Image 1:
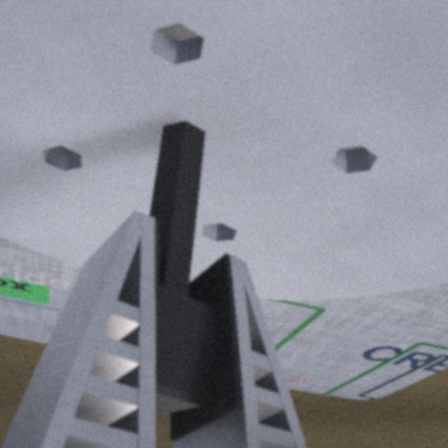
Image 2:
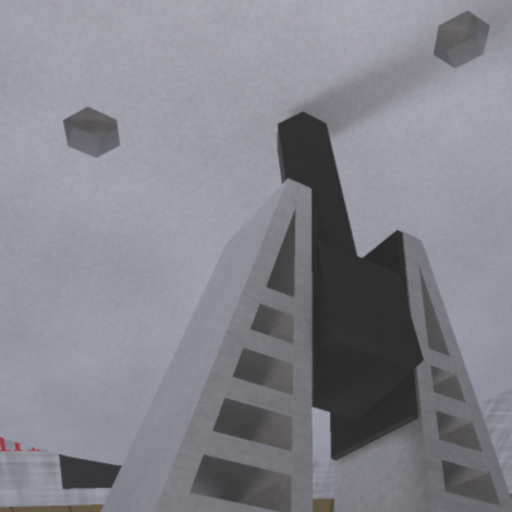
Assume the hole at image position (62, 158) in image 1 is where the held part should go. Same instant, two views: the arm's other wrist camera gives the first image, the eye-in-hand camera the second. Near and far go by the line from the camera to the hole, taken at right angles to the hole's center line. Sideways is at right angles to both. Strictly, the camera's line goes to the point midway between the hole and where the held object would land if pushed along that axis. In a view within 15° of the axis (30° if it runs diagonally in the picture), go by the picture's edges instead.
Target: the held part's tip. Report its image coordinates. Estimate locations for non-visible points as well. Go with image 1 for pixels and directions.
[183, 133]
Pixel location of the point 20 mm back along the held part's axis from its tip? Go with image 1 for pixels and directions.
[172, 217]
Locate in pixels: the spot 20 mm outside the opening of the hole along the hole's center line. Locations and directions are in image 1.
[42, 234]
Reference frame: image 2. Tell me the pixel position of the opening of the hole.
[461, 40]
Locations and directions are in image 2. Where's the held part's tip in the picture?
[301, 133]
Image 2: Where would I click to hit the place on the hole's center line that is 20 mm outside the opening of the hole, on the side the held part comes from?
[500, 100]
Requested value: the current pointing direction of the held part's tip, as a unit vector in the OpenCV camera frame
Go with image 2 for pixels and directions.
[-0.11, -0.69, 0.71]
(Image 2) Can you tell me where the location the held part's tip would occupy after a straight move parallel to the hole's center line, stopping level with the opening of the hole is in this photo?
[300, 129]
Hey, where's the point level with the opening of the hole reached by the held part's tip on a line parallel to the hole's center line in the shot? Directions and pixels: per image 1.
[184, 129]
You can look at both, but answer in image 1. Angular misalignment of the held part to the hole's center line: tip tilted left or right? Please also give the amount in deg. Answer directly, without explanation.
Left, 1°
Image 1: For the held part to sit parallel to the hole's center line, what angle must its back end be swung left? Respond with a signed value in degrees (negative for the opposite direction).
1
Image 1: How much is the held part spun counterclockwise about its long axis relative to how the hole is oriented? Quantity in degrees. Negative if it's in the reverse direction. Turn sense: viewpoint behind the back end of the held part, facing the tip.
0
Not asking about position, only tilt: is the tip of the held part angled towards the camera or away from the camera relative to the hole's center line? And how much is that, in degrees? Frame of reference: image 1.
Away, 2°
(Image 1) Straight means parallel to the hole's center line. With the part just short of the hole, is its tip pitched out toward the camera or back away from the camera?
Back away from the camera
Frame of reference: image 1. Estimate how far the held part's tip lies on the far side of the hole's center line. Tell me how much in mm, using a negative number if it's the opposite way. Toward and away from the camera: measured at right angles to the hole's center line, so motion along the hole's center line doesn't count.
-19.7
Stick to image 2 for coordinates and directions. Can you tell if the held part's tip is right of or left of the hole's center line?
Left
